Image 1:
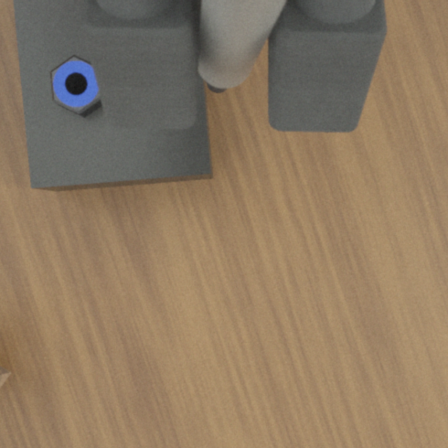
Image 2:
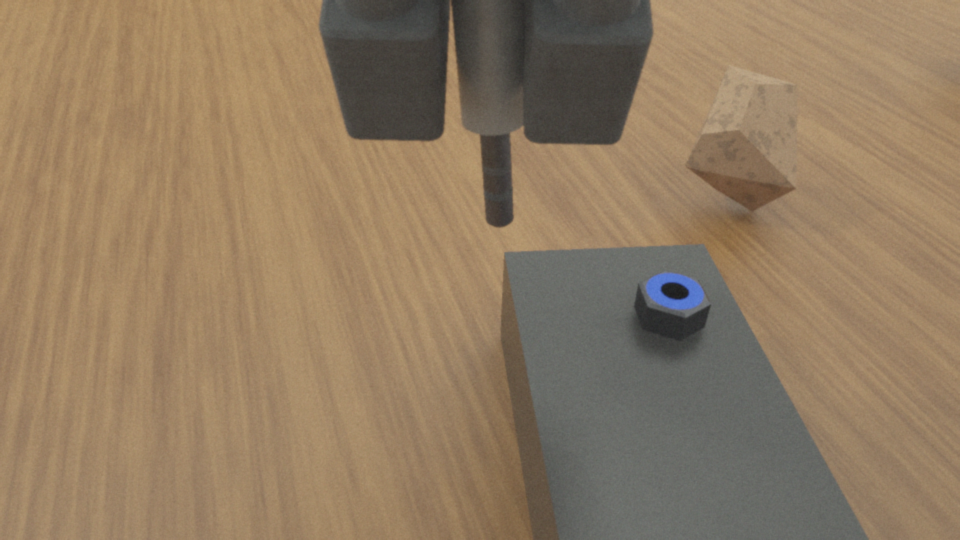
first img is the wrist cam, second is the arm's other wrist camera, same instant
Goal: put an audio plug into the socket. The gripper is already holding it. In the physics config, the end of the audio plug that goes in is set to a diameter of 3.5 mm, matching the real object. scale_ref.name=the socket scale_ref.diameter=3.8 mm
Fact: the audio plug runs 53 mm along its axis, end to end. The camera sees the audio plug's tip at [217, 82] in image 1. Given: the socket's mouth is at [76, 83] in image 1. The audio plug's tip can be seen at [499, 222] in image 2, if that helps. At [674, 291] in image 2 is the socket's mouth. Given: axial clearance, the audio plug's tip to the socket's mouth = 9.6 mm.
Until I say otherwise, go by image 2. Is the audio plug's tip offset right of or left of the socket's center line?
left
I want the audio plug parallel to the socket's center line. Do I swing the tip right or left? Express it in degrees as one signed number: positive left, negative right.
4
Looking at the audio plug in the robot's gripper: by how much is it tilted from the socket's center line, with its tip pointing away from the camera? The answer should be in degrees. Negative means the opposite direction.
2
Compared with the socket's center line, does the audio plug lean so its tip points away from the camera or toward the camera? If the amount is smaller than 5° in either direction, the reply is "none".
none
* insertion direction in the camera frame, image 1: [0.00, -0.05, 1.00]
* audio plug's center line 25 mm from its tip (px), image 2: [488, 22]
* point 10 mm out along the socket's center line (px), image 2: [689, 227]
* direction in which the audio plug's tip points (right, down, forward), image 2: [0.06, 0.78, 0.62]
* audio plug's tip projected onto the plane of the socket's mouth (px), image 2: [497, 282]
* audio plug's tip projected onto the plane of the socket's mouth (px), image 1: [218, 93]
